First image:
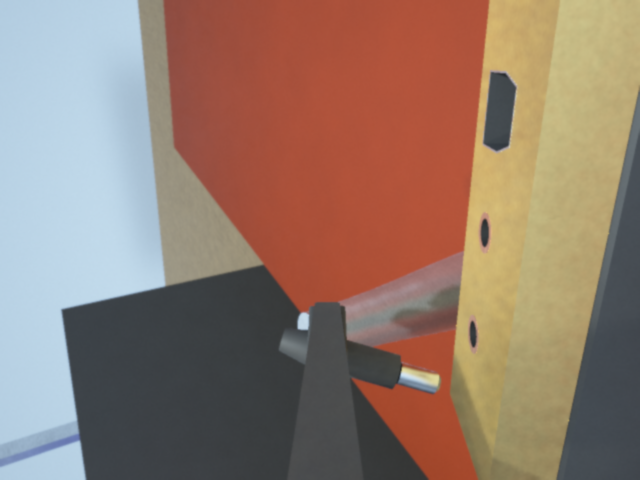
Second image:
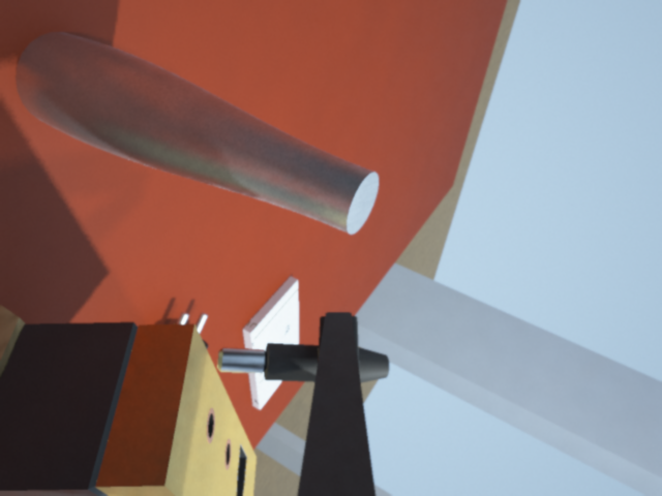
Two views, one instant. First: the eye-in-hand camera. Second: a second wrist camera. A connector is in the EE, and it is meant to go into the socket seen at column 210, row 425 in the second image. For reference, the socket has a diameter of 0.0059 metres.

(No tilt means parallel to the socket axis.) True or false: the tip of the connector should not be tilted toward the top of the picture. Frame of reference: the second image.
True

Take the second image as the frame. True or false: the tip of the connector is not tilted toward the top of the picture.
False

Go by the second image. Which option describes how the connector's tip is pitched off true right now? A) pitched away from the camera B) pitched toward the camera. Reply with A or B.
B

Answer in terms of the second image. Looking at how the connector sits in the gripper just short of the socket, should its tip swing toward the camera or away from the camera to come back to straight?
Its tip should swing 15.7° away from the camera.

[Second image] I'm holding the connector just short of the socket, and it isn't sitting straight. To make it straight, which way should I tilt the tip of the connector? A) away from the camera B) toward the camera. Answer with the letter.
A

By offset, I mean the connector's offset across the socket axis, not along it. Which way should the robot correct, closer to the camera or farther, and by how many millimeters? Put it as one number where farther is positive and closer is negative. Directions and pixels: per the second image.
+15 mm

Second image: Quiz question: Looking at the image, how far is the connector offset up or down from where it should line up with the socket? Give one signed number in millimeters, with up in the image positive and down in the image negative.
+15 mm

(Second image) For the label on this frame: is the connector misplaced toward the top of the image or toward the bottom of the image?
Top
